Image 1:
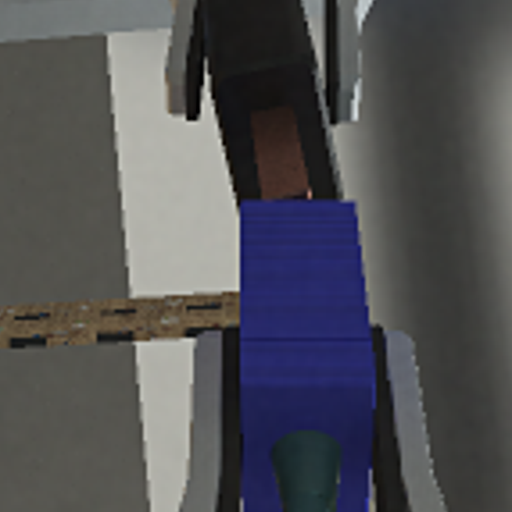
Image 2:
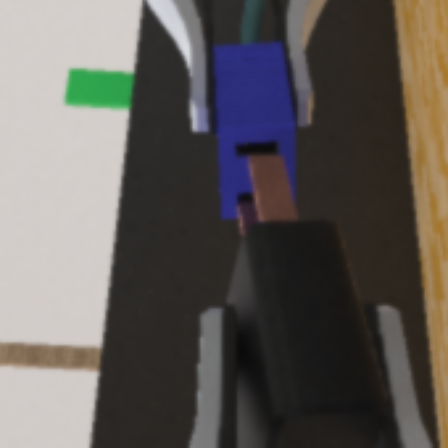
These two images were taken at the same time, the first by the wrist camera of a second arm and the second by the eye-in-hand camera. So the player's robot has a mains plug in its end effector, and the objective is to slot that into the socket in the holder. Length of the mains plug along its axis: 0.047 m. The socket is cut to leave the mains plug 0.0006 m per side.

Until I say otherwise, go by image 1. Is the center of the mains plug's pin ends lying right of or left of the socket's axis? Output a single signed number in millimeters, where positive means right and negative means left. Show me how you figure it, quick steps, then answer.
Tip at [295, 238], socket at [296, 266]
Gap along the axis ≈ 3.1 mm
Pushed straight in, it lands at [296, 256]
Its miss has a component of 0.1 px left
Scale that way ≈ 7.72 px/mm
Offset = 0.1 / 7.72 = 0.0 mm
Final answer: 0.0

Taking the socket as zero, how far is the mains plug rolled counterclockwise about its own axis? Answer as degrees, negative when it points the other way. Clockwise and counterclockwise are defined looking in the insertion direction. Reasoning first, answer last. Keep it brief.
Across its tip, its midline runs from [271, 243] to [318, 233]
Matched to the socket, that would run from [271, 239] to [319, 236]
So it's rolled about 10° clockwise
Final answer: -10

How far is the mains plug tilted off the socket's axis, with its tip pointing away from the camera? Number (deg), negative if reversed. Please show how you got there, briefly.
Tip at [295, 238]
30 mm back along its center line: [270, 100]
If it were straight, that would be at [287, 86]
The difference has a component of 12.6 px away from the camera
At about 5.07 px/mm, that's 12.6 / 5.07 = 2.5 mm
Its rear end leans asin(2.5 / 30) = 5° that way, so its tip points towards the camera
Final answer: -5

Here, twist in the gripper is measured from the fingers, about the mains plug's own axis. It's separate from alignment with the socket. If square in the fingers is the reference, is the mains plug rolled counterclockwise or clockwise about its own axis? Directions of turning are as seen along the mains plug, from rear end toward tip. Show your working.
Across its tip, its midline runs from [271, 243] to [318, 233]
Square in the fingers, that would run from [271, 239] to [319, 236]
So it's rolled about 11° clockwise
Final answer: clockwise

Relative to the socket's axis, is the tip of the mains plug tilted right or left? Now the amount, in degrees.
right, 5 degrees

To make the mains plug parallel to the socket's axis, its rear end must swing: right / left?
right
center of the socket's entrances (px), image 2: [257, 174]
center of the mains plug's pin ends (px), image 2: [259, 180]
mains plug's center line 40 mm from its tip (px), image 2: [305, 410]
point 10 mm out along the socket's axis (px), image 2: [262, 217]
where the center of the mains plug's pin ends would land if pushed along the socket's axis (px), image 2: [258, 167]

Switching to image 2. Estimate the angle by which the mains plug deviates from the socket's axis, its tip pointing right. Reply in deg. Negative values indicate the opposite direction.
-5

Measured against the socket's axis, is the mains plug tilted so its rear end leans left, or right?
right
